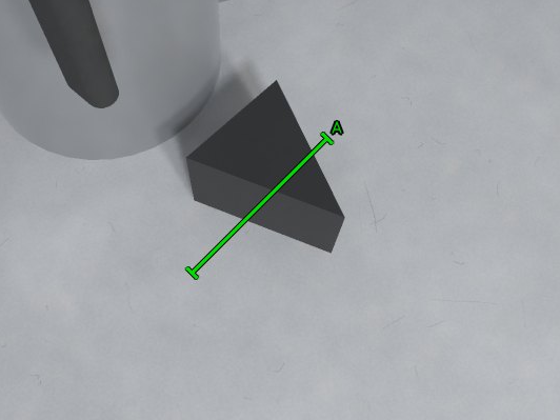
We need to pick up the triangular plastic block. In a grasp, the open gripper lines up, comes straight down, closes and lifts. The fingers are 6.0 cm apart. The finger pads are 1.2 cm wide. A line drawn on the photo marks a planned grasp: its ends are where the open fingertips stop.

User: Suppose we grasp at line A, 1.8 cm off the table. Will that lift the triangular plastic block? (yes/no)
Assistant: yes
